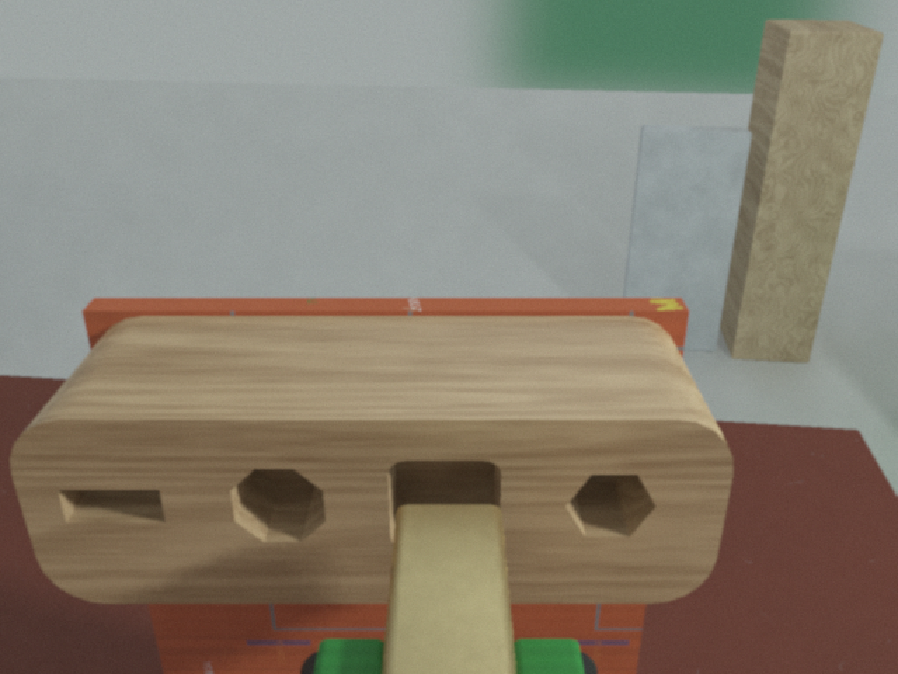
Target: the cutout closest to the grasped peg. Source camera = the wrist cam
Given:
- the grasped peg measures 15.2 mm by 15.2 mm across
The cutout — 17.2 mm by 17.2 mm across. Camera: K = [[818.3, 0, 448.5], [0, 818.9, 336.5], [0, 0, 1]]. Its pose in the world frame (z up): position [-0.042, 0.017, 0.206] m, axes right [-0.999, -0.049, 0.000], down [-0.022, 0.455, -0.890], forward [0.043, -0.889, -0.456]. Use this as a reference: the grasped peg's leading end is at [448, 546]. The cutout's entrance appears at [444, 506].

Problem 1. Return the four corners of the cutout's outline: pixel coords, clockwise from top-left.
[387, 460], [501, 460], [498, 549], [391, 549]

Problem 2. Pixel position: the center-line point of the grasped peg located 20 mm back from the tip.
[448, 656]

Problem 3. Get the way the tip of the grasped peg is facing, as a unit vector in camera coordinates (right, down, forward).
[0.00, -0.45, 0.89]

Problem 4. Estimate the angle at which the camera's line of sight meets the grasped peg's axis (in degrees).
41°

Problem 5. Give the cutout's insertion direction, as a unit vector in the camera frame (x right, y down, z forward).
[0.00, -0.46, 0.89]

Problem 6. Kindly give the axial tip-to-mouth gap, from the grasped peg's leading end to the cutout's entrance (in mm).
8.3 mm

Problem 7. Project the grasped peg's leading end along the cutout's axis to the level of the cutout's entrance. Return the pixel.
[448, 510]

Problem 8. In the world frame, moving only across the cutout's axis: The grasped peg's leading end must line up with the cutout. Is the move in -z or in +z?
+z

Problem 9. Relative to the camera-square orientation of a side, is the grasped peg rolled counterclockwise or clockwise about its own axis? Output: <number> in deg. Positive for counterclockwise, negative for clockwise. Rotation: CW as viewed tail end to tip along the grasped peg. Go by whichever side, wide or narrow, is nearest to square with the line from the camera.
0

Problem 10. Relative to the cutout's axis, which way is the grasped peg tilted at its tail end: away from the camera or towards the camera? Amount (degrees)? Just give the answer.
0°

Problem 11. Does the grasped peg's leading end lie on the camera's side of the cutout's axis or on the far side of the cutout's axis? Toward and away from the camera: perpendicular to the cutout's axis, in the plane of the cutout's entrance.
Far side

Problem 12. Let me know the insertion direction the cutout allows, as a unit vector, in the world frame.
[0.05, -1.00, 0.00]

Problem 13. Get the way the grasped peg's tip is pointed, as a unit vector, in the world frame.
[0.05, -1.00, 0.00]

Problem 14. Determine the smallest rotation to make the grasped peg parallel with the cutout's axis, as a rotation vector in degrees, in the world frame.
[0, 0, 0]
